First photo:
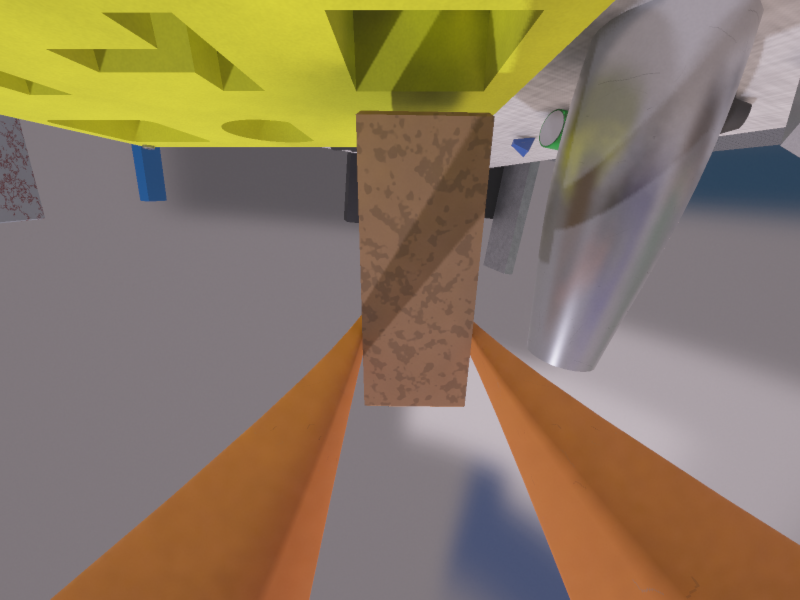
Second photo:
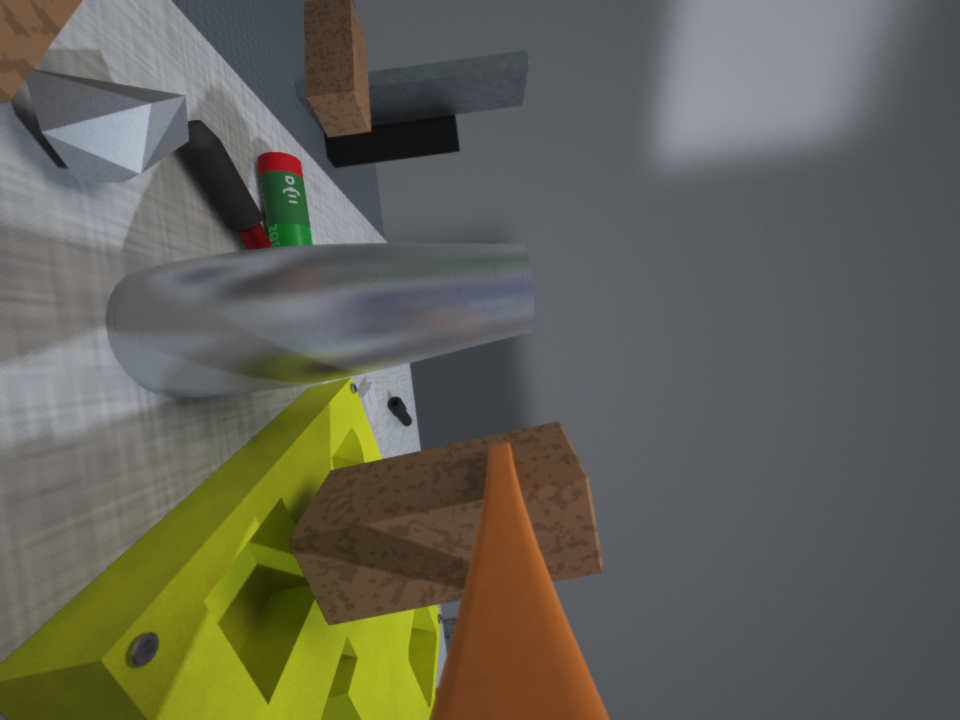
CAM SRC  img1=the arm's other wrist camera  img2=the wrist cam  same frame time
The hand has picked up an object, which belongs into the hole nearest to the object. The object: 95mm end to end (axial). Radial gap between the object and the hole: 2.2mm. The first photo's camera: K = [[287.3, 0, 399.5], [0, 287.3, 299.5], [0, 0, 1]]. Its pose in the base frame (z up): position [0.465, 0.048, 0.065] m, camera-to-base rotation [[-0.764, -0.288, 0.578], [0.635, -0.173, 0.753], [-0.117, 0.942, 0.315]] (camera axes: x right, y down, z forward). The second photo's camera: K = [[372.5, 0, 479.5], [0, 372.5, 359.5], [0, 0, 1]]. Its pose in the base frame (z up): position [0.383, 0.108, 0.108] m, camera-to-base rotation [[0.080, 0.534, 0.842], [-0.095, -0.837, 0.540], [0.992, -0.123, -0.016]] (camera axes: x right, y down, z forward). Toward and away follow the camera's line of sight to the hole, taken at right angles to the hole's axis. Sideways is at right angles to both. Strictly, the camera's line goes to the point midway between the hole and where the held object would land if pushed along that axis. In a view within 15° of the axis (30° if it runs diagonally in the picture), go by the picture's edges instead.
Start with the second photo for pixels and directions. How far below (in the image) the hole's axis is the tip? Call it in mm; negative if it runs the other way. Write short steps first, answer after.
Tip at (326, 541), hole at (275, 589)
Gap along the axis ≈ 11.0 mm
Pushed straight in, it lands at (298, 547)
Its miss has a component of 36.8 px up in the image
Scale that way ≈ 3.22 px/mm
Offset = 36.8 / 3.22 = 11.4 mm
Final answer: -11.4

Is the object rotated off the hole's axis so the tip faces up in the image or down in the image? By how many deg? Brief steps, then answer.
Tip at (326, 541)
50 mm back along its center line: (458, 514)
If it were straight, that would be at (458, 513)
The difference has a component of 1.6 px down in the image
At about 2.97 px/mm, that's 1.6 / 2.97 = 0.5 mm
Its back end leans asin(0.5 / 50) = 1° that way, so its tip points up in the image
Final answer: Up, 1 degree

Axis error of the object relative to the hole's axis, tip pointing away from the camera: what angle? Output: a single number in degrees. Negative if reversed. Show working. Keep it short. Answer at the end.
Tip at (326, 541)
50 mm back along its center line: (458, 514)
If it were straight, that would be at (458, 513)
The difference has a component of 0.3 px away from the camera
At about 0.53 px/mm, that's 0.3 / 0.53 = 0.6 mm
Its back end leans asin(0.6 / 50) = 1° that way, so its tip points toward the camera
Final answer: -1

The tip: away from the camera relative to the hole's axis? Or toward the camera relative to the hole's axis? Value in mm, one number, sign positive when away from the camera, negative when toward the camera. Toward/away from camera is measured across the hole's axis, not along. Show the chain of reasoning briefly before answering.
The second photo: tip at (326, 541), hole at (275, 589)
The first photo: tip at (420, 127), hole at (425, 61)
Let g be the gap along the axis, d the offset away from the second photo's camera, and s the offset downward in the second photo
s ≈ -11.4 mm
In the second photo it looks 15.9 mm out along the axis: 0.83 g + 0.56 d + 0.02 s = 15.9
In the first photo it looks -1.0 mm across the axis (right is positive): -0.71 d - 0.71 s = -1.0
Solving: g = 10.8 mm, d = 12.8 mm
Final answer: 12.8
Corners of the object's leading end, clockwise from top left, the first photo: (360, 110), (489, 112), (462, 139), (372, 138)
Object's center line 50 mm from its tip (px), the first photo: (415, 278)
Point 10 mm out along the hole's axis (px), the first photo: (424, 107)
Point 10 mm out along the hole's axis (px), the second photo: (304, 583)
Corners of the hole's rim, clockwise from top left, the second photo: (281, 497), (322, 581), (268, 705), (203, 601)
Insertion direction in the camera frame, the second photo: [-0.97, 0.23, 0.05]
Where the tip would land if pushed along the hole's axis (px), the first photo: (421, 87)
